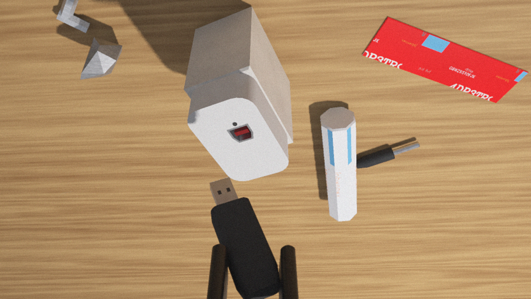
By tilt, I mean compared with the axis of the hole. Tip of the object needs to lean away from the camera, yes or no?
Yes
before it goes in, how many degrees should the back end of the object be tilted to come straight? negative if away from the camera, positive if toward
+2°
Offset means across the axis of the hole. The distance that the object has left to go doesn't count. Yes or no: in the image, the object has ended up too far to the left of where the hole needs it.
Yes
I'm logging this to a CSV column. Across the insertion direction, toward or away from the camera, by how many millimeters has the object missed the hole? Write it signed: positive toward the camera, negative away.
1.5
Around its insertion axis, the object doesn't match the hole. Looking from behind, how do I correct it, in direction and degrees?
Counter-clockwise by 25°
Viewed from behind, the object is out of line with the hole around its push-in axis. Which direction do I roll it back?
Counterclockwise
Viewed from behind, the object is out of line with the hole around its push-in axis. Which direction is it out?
Clockwise
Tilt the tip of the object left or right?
Right
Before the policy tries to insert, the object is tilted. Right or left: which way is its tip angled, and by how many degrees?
Left, 22 degrees
